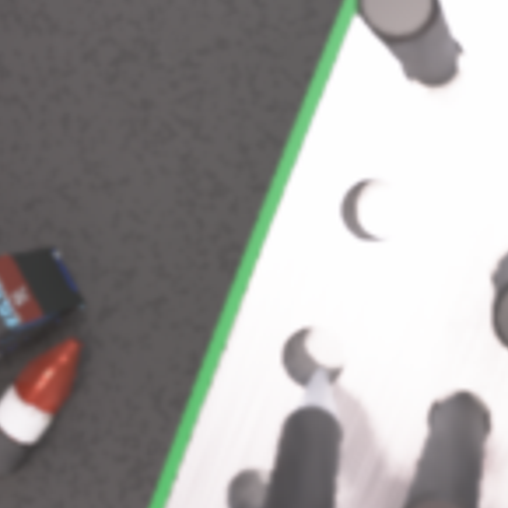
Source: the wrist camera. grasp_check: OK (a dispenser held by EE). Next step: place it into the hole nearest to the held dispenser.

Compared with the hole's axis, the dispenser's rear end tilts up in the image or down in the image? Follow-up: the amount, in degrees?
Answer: Down, 10.0 deg

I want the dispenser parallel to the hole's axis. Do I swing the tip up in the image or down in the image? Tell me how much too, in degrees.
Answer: Down, 10.0 deg

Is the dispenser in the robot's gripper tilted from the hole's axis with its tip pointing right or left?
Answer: Left

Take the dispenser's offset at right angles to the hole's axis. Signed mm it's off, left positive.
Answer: -1.6 mm

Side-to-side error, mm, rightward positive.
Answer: 1.6 mm

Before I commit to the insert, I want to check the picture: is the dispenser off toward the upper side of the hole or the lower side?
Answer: It's off toward the lower side in the picture.

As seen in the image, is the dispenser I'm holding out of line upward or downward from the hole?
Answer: downward
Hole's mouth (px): (312, 357)
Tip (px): (321, 373)
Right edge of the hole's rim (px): (345, 358)
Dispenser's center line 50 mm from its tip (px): (302, 485)
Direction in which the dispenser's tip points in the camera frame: [0.09, -0.44, 0.89]

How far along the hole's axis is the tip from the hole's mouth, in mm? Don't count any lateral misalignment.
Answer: Hard to tell from nearly end-on: roughly 0 to 17 mm. A look from the side would settle it.
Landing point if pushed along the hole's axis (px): (321, 372)
